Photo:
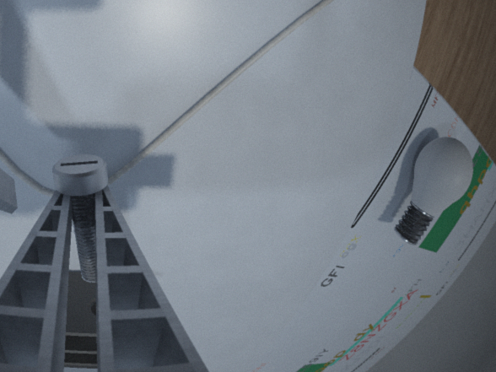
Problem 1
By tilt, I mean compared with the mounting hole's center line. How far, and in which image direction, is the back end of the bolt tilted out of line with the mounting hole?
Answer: 6° to the left
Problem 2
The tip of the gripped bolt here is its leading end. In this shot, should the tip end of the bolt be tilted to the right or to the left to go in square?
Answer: It should be tilted to the left.
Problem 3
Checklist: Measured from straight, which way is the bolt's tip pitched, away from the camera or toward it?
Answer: The tip is pitched 5° toward the camera.
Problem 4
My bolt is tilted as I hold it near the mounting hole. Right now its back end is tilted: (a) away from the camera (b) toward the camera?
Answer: a
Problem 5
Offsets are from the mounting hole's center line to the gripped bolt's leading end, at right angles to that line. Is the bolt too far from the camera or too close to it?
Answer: Too close to the camera, by 5 mm.
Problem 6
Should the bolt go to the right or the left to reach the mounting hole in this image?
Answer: The right
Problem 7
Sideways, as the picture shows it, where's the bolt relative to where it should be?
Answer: Too far left
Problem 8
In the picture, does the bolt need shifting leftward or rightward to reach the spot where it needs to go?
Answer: It needs shifting rightward.
